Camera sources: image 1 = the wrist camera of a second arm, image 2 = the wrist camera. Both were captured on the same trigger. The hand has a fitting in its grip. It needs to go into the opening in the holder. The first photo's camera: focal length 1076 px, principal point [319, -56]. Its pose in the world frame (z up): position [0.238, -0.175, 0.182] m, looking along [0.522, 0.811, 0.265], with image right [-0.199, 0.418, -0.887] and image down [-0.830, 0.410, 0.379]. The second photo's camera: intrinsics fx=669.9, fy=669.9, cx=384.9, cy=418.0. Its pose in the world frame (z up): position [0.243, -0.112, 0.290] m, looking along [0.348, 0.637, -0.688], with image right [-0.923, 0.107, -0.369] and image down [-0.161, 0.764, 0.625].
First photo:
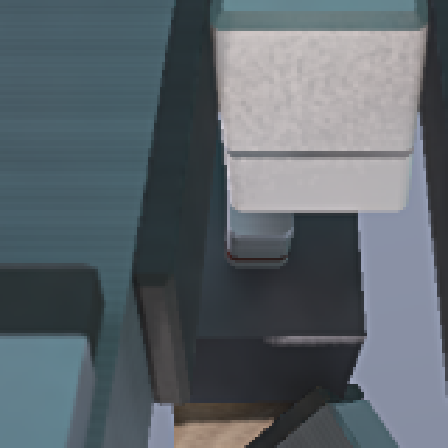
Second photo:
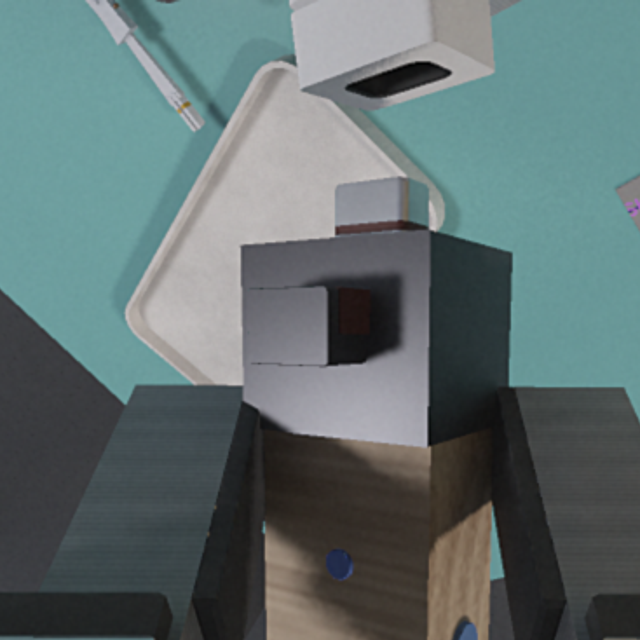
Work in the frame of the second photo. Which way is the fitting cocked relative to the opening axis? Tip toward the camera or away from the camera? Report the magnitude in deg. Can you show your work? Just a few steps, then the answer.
If it were straight, the fitting would be seen about 81° from end-on
It's seen about 78° from end-on
Its back end leans 81 - 78 = 3° toward the camera, so its tip points away from the camera
Answer: Away, 3°
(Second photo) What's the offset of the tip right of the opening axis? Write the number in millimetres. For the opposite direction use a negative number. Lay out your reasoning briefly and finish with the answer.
Tip at [381, 185], opening at [398, 80]
Gap along the axis ≈ 11.9 mm
Pushed straight in, it lands at [369, 70]
Its miss has a component of 27.5 px left
Scale that way ≈ 9.06 px/mm
Offset = 27.5 / 9.06 = 3.0 mm
Answer: -3.0
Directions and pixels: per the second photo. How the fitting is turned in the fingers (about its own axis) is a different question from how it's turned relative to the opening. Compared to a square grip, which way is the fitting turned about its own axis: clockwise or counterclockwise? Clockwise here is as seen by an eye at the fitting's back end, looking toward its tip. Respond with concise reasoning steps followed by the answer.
Across its tip, its midline runs from [348, 189] to [417, 181]
Square in the fingers, that would run from [340, 185] to [422, 185]
So it's rolled about 32° counterclockwise
Answer: Counterclockwise
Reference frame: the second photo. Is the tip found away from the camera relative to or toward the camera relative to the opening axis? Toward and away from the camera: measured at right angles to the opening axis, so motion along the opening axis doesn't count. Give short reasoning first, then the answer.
The second photo: tip at [381, 185], opening at [398, 80]
The first photo: tip at [260, 190], opening at [319, 119]
Let g be the gap along the axis, d the offset away from the second photo's camera, and s the offset to the right in the second photo
s ≈ -3.0 mm
In the second photo it looks 10.0 mm out along the axis: 0.96 g + 0.29 d + 0.01 s = 10.0
In the first photo it looks -5.6 mm across the axis (right is positive): 0.85 d + 0.53 s = -5.6
Solving: g = 11.9 mm, d = -4.7 mm
Answer: Toward
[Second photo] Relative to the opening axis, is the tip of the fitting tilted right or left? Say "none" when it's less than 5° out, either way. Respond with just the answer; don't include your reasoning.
Right
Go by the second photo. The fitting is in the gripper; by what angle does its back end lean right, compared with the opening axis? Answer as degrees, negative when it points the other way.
-7
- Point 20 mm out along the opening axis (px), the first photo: [319, 234]
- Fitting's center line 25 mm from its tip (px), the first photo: [248, 292]
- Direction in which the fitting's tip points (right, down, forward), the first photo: [0.10, -0.64, -0.77]
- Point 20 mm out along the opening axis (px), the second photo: [416, 260]
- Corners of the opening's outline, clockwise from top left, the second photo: [340, 87], [422, 59], [455, 74], [377, 99]
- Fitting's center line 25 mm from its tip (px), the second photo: [380, 410]
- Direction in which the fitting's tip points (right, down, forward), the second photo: [0.01, -0.99, -0.13]
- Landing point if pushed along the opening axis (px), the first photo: [255, 118]
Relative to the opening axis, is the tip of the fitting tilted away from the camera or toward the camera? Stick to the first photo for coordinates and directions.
Toward
